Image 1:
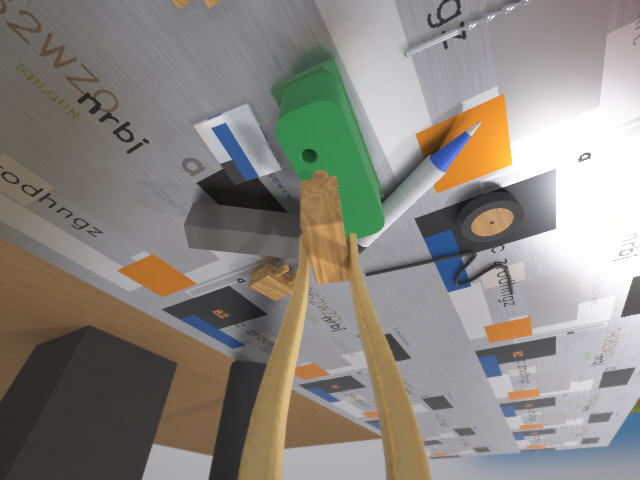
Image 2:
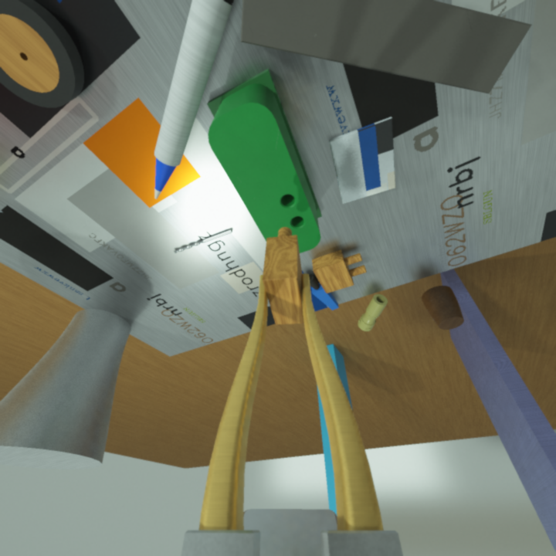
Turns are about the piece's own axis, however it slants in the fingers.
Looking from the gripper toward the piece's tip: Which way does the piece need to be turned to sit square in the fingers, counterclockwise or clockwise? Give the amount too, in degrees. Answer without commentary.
7 degrees clockwise

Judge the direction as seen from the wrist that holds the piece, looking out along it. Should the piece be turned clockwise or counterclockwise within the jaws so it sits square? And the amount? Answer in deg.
7 degrees clockwise

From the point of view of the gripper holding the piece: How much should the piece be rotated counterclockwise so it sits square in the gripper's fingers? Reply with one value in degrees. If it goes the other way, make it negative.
-7

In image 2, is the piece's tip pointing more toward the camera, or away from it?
Away
